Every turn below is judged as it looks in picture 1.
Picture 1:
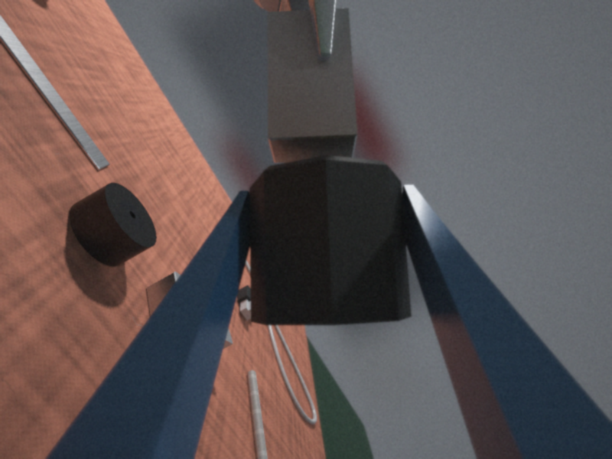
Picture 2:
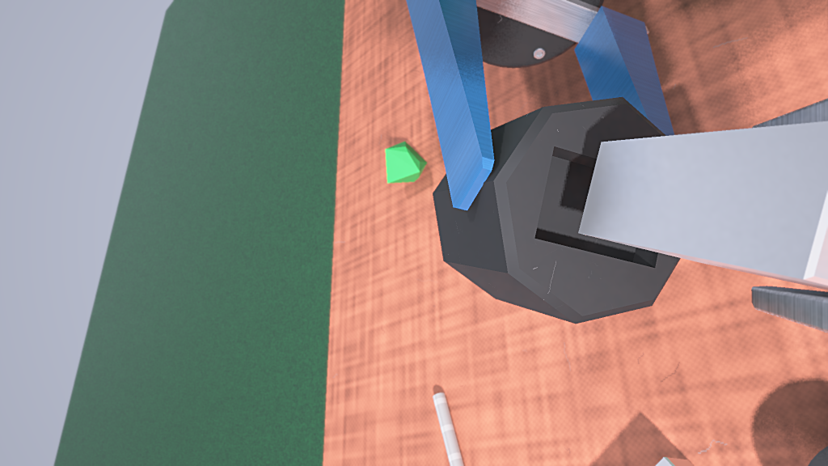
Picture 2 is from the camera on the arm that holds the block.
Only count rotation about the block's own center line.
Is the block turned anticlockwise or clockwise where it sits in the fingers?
anticlockwise
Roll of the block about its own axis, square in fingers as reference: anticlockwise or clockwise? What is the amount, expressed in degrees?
anticlockwise, 14°
